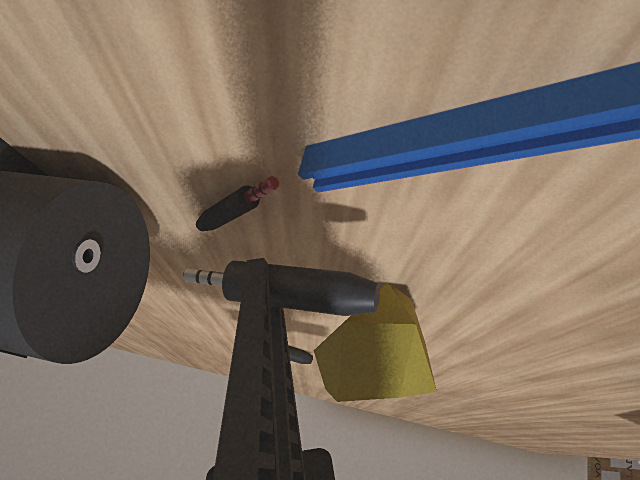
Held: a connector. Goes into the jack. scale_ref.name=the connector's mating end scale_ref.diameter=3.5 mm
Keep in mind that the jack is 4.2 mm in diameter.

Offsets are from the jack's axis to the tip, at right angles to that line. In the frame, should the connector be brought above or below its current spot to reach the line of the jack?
Above

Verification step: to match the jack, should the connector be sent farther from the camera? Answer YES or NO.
NO

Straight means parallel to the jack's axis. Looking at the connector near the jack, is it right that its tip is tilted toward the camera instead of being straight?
No

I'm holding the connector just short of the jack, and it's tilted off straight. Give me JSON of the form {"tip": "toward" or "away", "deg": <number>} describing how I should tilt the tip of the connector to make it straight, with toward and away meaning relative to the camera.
{"tip": "toward", "deg": 4}

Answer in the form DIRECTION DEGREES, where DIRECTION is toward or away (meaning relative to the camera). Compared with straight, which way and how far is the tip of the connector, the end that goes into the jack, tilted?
away 4

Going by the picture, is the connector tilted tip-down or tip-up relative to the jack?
tip-down

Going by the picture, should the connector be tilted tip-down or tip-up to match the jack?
tip-up
